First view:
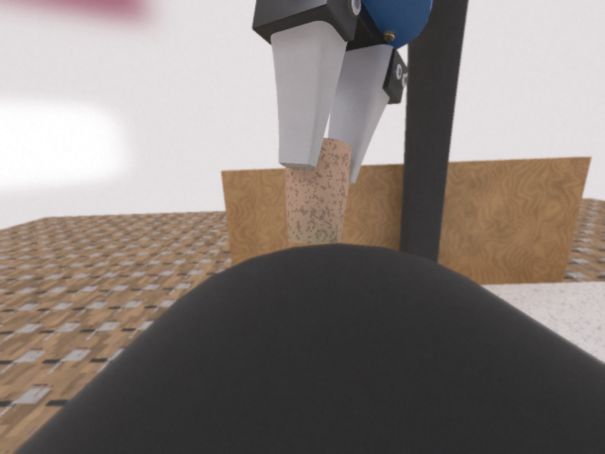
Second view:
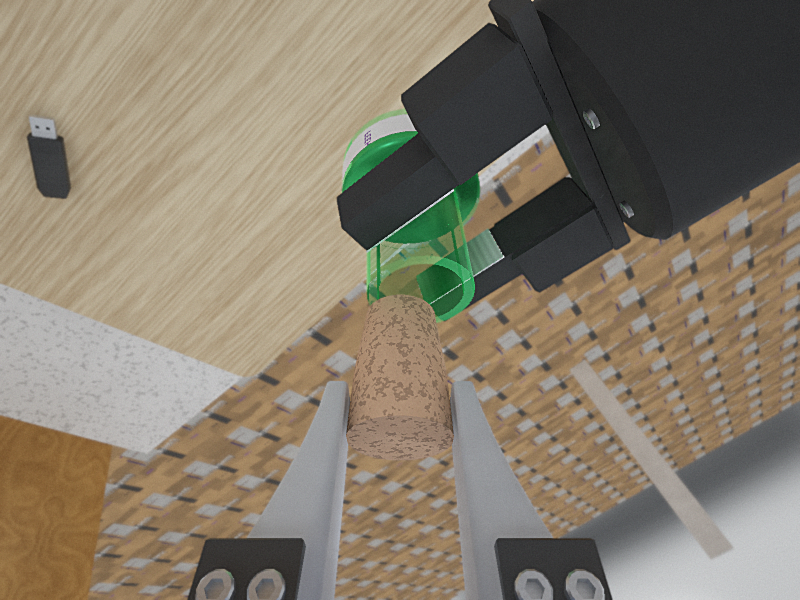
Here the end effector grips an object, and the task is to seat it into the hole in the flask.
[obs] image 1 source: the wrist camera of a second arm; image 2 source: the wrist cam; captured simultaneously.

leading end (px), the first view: (314, 243)
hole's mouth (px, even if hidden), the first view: (319, 253)
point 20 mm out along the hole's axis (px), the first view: (319, 200)
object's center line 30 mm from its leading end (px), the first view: (317, 170)
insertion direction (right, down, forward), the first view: [0.00, 1.00, -0.01]
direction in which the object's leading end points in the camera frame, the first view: [-0.05, 1.00, -0.04]
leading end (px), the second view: (400, 316)
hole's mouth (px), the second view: (420, 293)
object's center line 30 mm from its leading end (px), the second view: (400, 406)
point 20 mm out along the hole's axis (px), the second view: (426, 350)
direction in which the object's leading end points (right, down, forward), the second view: [0.01, -0.76, 0.65]
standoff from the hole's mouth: 0.33 cm
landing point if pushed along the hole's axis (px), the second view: (400, 308)
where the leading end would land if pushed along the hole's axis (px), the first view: (314, 251)

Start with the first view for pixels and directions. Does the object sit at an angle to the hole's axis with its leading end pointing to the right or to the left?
left

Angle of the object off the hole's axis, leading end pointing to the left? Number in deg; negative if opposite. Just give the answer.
3

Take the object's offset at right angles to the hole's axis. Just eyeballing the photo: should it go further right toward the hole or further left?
It should go further right.

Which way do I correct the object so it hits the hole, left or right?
right

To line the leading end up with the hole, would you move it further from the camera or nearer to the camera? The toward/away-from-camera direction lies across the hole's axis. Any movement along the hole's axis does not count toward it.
nearer

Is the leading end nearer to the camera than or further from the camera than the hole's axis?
further

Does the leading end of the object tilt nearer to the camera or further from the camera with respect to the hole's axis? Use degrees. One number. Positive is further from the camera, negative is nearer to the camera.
-2

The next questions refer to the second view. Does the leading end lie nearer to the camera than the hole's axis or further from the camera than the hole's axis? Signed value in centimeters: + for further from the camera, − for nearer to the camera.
0.62

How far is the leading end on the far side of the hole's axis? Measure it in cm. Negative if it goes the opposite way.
0.62
